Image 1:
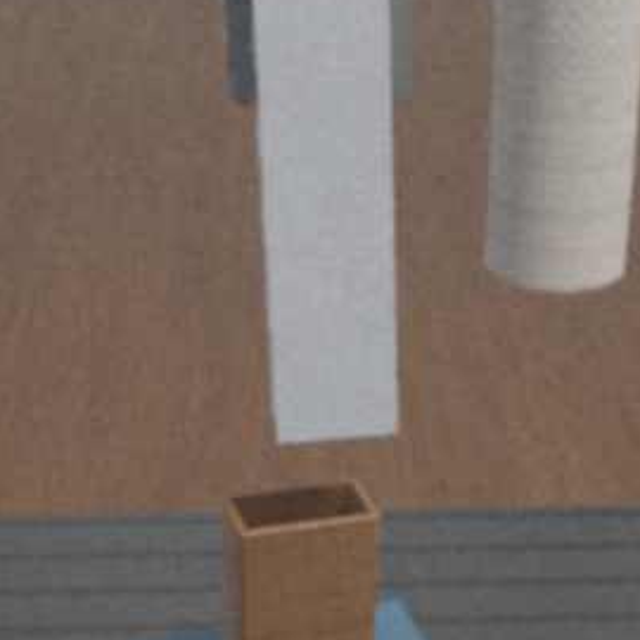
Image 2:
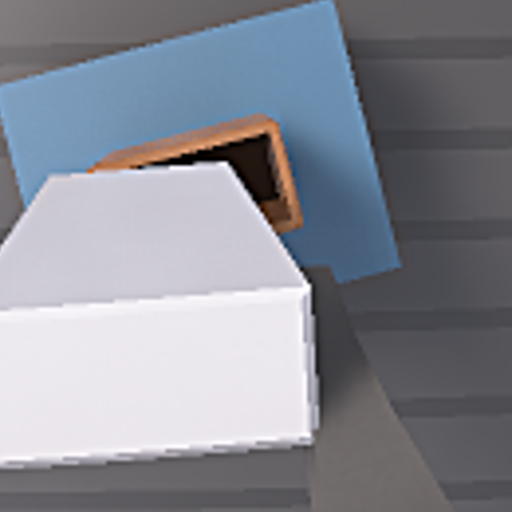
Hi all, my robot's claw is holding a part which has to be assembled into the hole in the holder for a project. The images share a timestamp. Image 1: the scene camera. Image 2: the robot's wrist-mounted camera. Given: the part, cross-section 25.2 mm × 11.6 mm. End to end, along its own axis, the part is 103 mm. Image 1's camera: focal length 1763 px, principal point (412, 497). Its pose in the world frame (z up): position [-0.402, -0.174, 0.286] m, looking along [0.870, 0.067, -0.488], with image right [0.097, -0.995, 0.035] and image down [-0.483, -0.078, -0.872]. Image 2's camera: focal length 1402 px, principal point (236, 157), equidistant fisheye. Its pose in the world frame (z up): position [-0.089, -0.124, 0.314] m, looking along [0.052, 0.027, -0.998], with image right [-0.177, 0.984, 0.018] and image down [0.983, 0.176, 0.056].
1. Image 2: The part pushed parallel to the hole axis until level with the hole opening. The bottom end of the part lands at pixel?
(147, 197)
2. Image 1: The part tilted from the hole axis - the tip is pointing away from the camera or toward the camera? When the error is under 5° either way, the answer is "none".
none
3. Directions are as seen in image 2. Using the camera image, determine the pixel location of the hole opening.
(194, 198)
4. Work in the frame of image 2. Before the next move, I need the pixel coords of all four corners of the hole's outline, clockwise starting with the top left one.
(96, 177), (269, 131), (292, 219), (120, 264)
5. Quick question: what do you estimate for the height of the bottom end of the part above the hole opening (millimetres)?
19
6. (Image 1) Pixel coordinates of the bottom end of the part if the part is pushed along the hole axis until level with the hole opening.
(333, 505)
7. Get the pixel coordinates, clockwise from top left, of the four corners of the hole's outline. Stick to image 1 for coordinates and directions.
(229, 498), (351, 482), (371, 512), (246, 530)
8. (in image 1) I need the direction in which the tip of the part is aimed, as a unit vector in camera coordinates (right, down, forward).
[0.01, 0.88, 0.47]
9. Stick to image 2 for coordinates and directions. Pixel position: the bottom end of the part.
(141, 208)
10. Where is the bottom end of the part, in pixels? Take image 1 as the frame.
(335, 429)
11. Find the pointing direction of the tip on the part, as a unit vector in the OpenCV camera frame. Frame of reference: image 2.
[-0.06, -0.08, 0.99]
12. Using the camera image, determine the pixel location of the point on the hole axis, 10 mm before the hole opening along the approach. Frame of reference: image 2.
(193, 204)
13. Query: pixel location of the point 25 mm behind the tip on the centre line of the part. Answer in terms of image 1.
(330, 320)
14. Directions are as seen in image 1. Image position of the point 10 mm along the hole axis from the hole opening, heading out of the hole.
(300, 465)
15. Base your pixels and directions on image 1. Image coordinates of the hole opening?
(300, 505)
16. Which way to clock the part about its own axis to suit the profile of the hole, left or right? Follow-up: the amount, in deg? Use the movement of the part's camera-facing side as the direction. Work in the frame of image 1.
10° right
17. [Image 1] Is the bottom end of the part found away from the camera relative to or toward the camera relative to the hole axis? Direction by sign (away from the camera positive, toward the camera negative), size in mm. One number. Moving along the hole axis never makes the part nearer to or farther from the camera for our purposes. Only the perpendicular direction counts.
0
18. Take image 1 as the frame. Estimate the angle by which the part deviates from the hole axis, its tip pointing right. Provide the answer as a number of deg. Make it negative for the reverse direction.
3
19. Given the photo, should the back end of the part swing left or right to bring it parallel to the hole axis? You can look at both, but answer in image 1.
Right
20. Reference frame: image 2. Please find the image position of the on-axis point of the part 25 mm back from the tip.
(141, 232)
